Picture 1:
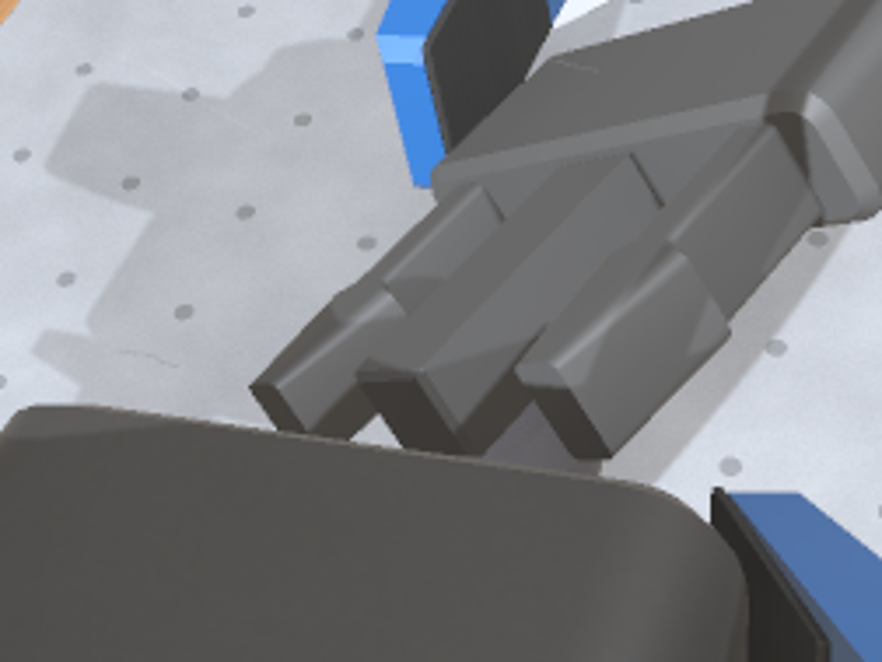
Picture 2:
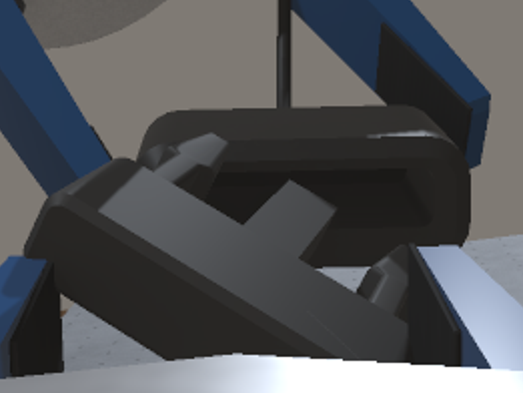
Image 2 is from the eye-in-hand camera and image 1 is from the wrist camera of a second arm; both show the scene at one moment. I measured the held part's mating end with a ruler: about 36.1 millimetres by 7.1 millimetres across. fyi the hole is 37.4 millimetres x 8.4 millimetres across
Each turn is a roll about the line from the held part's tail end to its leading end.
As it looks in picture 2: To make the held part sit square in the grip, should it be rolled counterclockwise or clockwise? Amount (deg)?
Counterclockwise, 28 degrees
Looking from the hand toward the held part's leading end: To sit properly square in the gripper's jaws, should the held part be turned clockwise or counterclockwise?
Counterclockwise
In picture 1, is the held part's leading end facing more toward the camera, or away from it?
Toward
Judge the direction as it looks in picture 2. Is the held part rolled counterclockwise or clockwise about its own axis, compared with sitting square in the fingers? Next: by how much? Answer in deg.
Clockwise, 28 degrees
